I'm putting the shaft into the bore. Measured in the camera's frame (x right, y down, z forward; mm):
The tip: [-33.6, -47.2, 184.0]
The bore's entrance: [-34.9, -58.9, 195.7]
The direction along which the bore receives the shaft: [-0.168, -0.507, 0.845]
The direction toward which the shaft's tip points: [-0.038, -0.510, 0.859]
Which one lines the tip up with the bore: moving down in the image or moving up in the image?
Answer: up
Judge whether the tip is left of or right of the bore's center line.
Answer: left
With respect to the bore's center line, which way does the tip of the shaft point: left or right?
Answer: right
